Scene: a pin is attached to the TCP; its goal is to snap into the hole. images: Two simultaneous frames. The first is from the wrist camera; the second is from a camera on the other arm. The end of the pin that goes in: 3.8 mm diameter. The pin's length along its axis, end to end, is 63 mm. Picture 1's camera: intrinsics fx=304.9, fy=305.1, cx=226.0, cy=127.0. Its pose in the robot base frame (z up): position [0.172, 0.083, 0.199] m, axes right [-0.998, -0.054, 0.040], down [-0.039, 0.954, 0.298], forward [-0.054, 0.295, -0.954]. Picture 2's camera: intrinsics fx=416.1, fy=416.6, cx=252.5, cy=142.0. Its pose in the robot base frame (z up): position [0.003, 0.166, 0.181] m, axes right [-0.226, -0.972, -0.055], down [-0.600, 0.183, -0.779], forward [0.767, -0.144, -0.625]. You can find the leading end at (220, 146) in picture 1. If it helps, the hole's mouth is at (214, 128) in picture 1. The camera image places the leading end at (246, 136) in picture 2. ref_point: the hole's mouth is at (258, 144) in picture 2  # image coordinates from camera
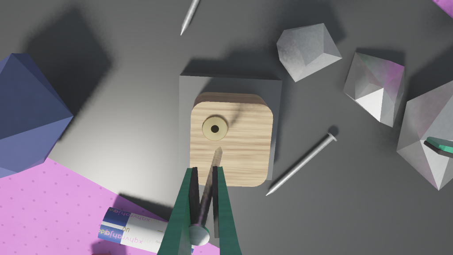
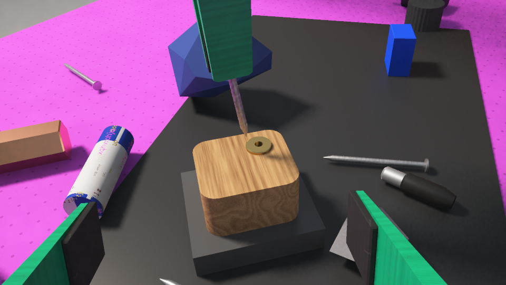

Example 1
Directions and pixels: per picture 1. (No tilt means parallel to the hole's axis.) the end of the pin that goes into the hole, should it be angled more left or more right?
left
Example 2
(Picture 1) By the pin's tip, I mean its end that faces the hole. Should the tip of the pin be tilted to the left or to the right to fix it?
The tip should be tilted to the left.
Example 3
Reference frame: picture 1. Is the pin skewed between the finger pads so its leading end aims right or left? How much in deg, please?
8° right
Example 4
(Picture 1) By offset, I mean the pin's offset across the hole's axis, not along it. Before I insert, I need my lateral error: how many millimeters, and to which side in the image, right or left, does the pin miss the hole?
2.4 mm, right
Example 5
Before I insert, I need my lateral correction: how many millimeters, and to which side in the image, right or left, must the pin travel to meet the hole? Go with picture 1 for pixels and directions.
2.4 mm, left
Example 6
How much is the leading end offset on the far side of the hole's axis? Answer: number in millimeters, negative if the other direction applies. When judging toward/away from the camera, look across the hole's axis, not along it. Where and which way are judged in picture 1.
6.9
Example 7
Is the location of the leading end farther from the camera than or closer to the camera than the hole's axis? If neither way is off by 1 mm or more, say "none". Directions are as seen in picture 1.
farther
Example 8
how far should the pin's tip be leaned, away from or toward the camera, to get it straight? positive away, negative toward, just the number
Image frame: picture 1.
+6°
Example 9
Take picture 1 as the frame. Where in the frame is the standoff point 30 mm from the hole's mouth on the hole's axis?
(215, 149)
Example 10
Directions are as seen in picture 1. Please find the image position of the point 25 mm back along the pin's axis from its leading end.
(213, 173)
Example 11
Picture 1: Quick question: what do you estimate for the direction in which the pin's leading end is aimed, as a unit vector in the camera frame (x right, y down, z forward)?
[0.10, -0.40, 0.91]
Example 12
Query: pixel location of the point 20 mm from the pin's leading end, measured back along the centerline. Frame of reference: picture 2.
(237, 101)
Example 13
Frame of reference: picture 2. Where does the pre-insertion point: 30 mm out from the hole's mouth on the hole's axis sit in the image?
(255, 95)
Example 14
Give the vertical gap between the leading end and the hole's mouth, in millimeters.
8.9
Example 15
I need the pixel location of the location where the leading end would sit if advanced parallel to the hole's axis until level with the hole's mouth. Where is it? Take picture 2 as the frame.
(247, 149)
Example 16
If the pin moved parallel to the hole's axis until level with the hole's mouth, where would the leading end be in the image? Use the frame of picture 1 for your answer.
(219, 141)
